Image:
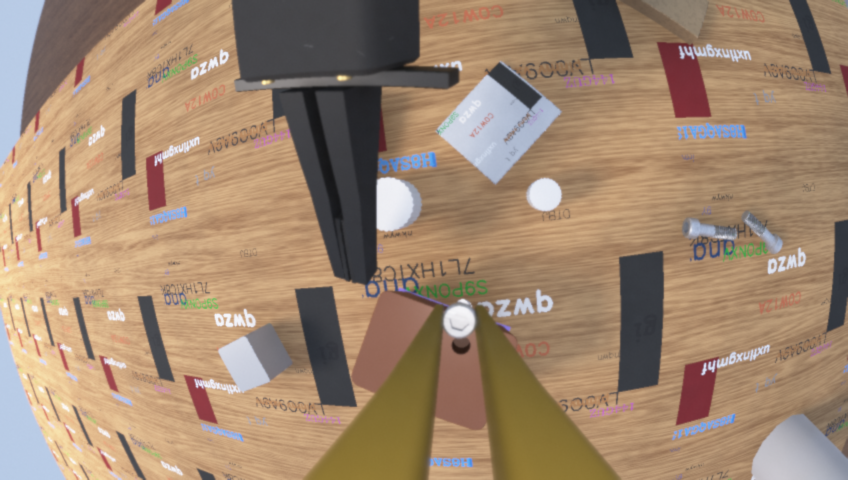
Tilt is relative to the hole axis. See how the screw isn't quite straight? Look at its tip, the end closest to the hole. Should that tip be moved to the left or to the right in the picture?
Left
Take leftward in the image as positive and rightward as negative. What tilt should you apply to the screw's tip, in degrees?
1.6°
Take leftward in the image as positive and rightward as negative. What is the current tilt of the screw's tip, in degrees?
-1.6°
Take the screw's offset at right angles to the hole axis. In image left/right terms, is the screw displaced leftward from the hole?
No
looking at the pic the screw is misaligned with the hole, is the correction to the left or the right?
to the left
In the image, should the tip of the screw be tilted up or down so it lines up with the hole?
down
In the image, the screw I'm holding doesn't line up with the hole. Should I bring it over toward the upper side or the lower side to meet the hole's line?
lower
